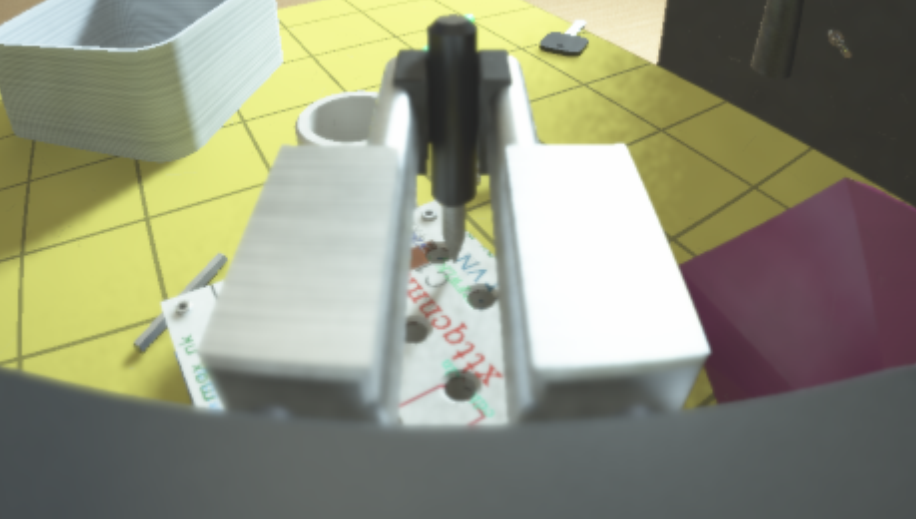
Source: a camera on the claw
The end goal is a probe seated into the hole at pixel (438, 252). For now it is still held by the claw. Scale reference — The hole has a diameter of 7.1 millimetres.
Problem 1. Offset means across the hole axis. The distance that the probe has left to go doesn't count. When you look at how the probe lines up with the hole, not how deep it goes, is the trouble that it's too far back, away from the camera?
No
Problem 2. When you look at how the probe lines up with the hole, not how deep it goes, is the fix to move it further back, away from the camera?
Yes
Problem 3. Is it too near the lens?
Yes
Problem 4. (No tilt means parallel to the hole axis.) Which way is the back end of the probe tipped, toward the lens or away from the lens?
Away from the lens
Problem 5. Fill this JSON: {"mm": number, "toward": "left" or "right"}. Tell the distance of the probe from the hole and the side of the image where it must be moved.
{"mm": 4.2, "toward": "left"}
